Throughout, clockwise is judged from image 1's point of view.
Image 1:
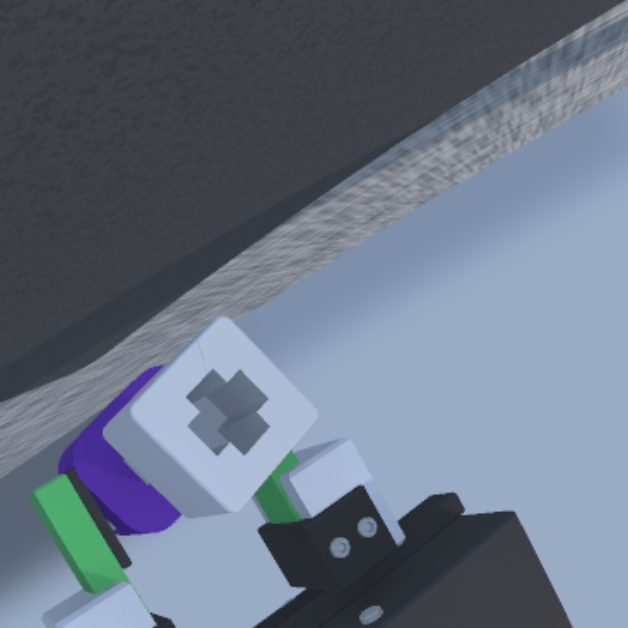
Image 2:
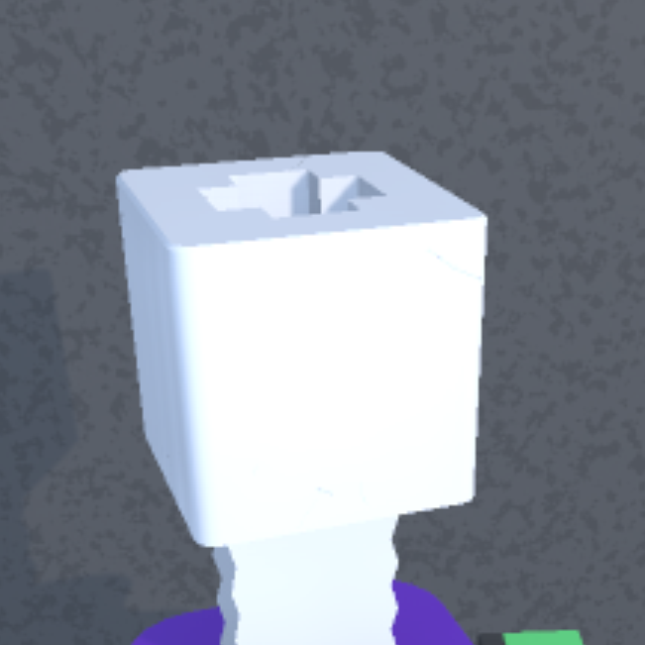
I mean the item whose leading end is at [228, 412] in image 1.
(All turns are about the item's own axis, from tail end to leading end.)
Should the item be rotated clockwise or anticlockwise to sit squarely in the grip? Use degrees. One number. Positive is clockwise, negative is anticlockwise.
16

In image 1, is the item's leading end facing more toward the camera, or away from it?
Toward
